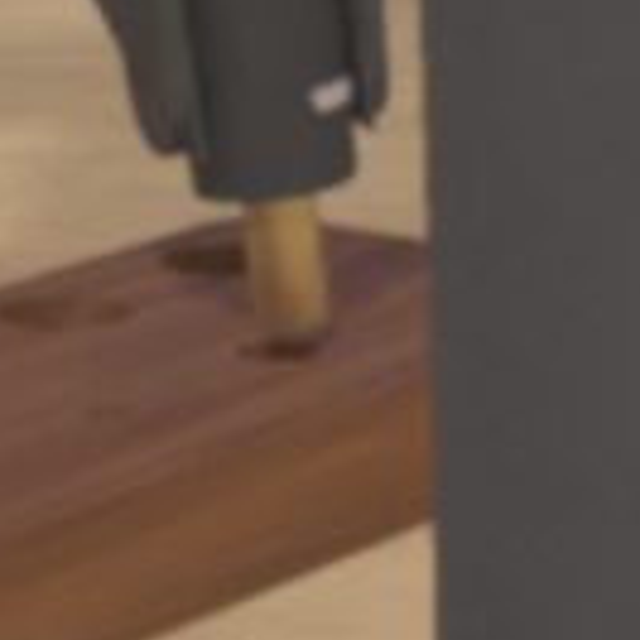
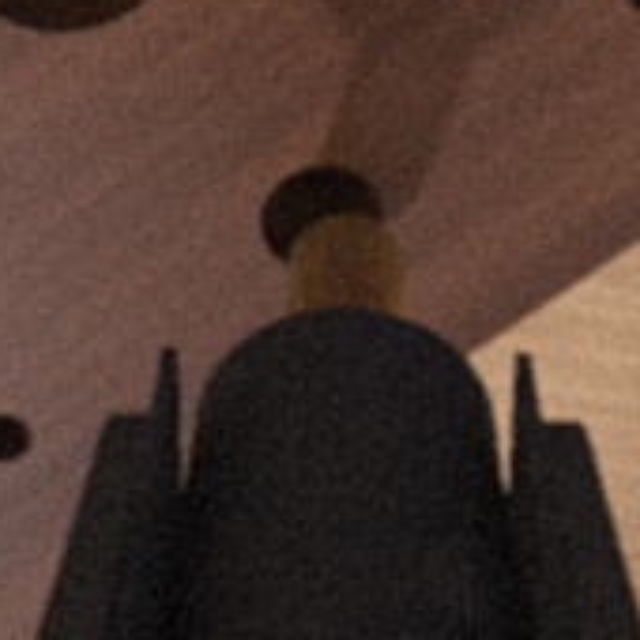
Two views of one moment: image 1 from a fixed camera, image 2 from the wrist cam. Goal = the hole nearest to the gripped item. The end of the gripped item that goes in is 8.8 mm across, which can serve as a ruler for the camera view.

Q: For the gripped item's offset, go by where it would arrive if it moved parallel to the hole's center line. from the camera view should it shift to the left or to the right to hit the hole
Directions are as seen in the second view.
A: to the left

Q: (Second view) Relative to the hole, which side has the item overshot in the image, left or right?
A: Right

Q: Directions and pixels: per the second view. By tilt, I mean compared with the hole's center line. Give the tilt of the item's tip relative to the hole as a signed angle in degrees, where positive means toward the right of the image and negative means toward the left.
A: +7°

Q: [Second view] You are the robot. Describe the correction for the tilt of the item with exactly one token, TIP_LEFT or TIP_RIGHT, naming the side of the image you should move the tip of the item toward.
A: TIP_LEFT

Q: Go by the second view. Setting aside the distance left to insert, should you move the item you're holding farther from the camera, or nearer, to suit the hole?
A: Nearer

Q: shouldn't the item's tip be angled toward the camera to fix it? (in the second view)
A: yes
